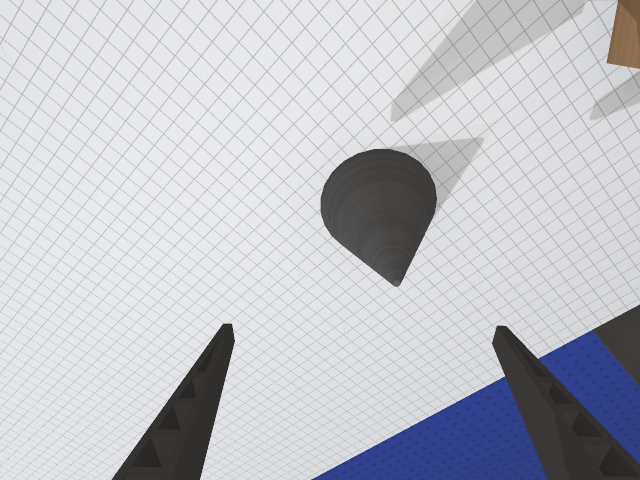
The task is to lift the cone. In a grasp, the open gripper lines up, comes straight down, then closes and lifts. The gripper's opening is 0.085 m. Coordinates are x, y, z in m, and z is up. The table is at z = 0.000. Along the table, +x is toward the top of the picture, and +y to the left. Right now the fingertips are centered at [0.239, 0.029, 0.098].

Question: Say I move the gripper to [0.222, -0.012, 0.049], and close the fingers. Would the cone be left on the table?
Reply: Yes

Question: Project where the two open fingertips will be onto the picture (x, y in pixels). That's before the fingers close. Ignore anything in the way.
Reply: [349, 286] and [537, 287]

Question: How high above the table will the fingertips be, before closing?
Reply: 0.049 m

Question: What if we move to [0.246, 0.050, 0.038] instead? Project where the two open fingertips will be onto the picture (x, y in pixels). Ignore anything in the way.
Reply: [215, 226] and [402, 226]

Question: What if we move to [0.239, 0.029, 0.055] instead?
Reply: [255, 261] and [457, 262]
